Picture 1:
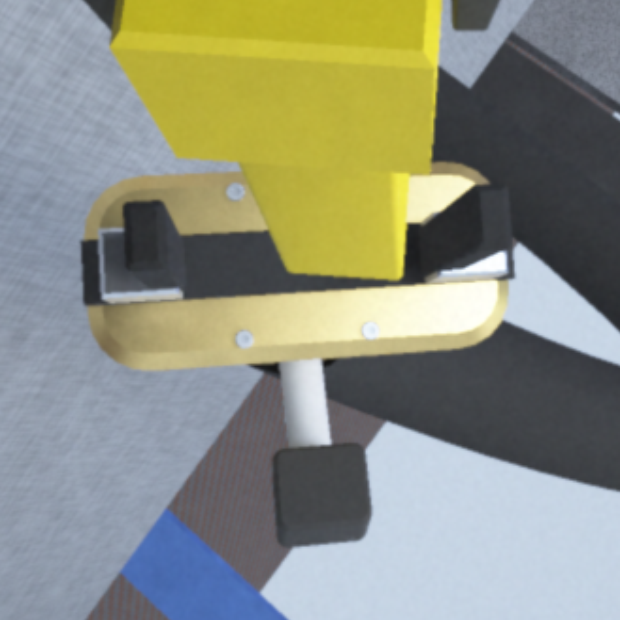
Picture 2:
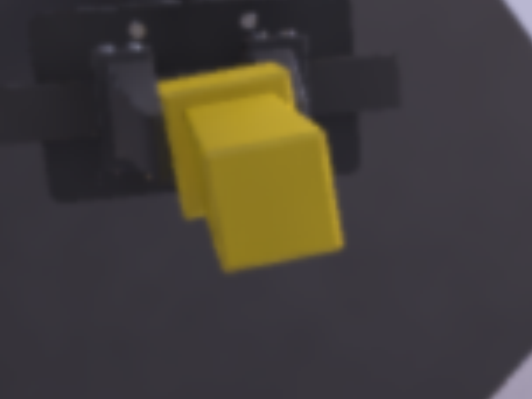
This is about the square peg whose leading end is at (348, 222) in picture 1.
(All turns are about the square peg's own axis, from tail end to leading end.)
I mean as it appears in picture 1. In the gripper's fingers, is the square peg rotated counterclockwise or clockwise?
Clockwise
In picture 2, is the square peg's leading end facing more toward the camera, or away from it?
Toward
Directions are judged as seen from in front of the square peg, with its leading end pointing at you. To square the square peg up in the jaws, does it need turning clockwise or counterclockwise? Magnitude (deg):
Clockwise, 5.1 degrees
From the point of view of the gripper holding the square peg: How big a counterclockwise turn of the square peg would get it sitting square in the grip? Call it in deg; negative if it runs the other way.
5.1
